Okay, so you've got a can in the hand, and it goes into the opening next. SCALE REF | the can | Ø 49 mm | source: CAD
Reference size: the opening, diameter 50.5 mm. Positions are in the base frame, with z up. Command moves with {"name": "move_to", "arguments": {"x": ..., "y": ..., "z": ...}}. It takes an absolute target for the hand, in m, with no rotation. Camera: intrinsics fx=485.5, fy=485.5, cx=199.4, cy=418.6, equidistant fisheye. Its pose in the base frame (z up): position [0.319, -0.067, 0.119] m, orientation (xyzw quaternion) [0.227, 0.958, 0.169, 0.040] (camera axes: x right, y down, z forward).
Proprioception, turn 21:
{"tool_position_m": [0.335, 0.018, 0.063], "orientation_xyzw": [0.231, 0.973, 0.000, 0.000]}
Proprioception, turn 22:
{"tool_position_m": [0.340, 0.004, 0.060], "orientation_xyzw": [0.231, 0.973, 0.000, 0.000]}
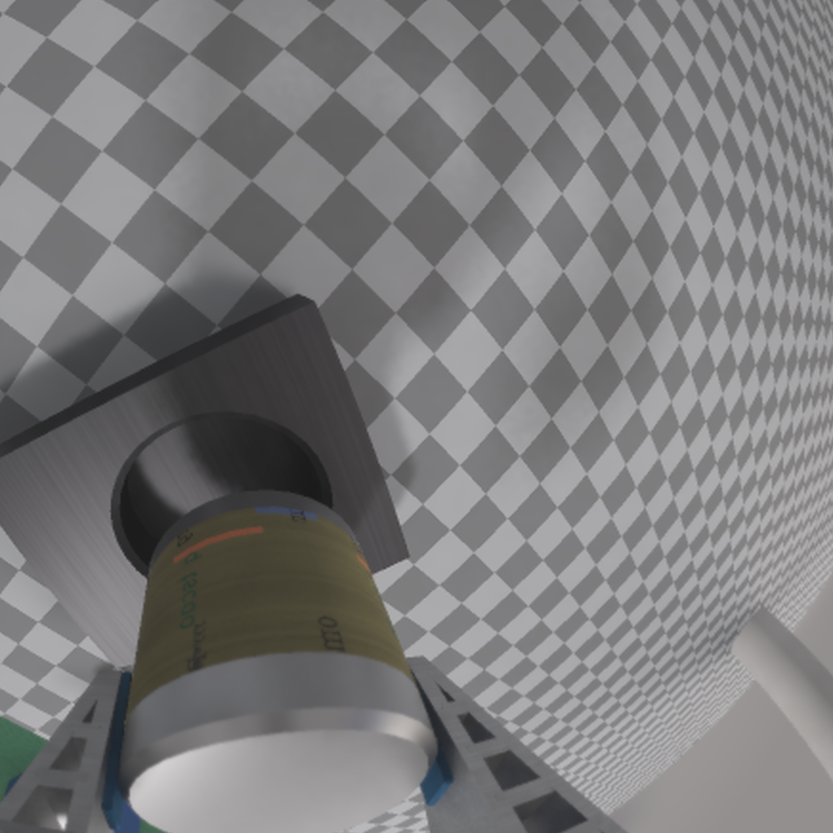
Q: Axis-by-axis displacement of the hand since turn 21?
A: [0.005, -0.014, -0.003]
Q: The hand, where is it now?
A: [0.340, 0.004, 0.060]
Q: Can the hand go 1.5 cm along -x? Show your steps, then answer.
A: Now at [0.340, 0.004, 0.060]
Move by [-0.015, 0.000, 0.000]
x: 0.340 - 0.015 = 0.325
y: 0.004 + 0.000 = 0.004
z: 0.060 + 0.000 = 0.060
Answer: {"name": "move_to", "arguments": {"x": 0.325, "y": 0.004, "z": 0.060}}
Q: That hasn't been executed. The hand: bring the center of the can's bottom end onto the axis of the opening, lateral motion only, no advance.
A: {"name": "move_to", "arguments": {"x": 0.343, "y": -0.007, "z": 0.060}}
